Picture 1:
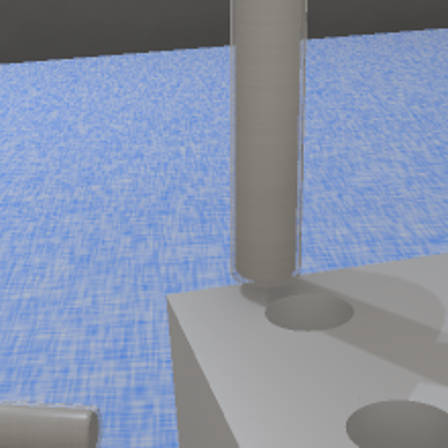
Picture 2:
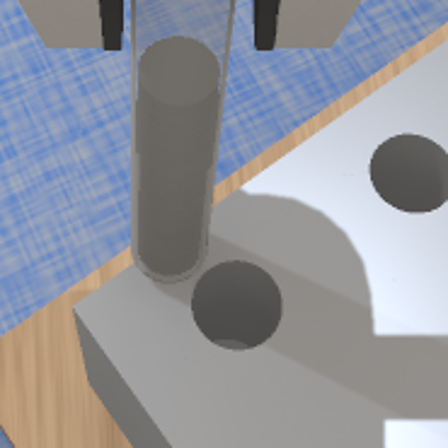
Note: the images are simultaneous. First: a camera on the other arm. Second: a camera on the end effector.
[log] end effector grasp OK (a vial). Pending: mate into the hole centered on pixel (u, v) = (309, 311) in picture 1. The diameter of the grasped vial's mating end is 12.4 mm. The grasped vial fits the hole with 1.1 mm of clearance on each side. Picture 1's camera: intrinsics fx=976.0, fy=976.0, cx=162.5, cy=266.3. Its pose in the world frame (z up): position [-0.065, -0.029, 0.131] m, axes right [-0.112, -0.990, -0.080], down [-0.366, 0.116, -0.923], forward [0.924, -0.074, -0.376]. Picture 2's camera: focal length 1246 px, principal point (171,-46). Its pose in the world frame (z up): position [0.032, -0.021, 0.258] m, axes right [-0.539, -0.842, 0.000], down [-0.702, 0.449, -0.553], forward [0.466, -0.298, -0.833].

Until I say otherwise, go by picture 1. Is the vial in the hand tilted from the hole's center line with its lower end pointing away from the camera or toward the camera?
toward
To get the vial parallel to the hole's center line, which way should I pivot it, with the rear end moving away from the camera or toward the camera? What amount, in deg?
4° toward
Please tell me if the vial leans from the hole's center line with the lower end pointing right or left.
left
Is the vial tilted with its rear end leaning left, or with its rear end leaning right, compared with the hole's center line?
right
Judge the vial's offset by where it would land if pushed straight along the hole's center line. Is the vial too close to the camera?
No.
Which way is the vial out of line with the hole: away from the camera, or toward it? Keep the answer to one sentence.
It is out of line away from the camera.
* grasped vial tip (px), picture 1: (265,276)
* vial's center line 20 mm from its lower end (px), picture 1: (266,166)
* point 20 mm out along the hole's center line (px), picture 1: (306,197)
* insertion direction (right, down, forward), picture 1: [0.08, 0.92, 0.38]
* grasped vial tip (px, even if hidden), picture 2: (168,249)
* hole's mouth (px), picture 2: (236,304)
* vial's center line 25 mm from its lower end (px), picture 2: (172,177)
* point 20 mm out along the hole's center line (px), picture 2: (242,261)
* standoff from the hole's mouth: 1.6 mm
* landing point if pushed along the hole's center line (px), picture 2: (168,252)
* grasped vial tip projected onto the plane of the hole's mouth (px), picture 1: (265,284)
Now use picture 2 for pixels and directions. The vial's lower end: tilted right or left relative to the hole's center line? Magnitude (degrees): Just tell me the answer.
1° left
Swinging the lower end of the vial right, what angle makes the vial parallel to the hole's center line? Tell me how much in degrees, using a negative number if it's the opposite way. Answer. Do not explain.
1
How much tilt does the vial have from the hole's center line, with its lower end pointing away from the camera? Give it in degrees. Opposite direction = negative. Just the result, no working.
-4
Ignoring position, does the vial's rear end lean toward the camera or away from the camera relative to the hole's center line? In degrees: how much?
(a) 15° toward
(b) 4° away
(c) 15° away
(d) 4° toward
b
